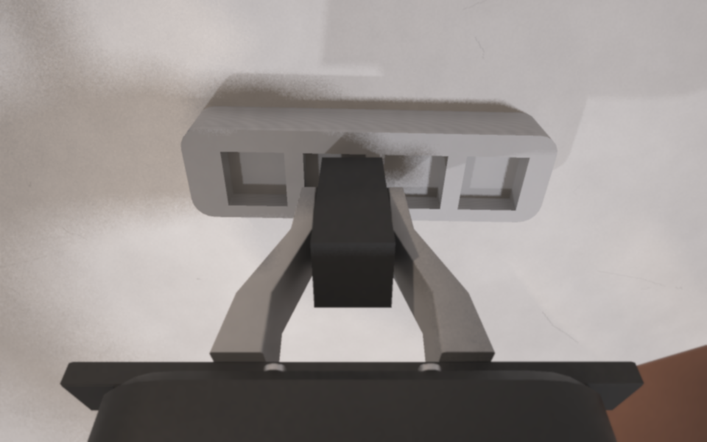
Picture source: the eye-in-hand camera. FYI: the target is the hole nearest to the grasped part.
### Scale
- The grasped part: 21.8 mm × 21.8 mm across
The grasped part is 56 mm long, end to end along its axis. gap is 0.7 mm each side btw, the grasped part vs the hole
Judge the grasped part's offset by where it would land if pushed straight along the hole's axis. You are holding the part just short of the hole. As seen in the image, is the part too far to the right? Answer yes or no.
Yes
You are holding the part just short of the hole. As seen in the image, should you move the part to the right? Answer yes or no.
No
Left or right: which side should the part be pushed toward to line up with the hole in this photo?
left
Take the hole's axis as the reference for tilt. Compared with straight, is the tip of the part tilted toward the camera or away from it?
The tip is tilted 4° away from the camera.
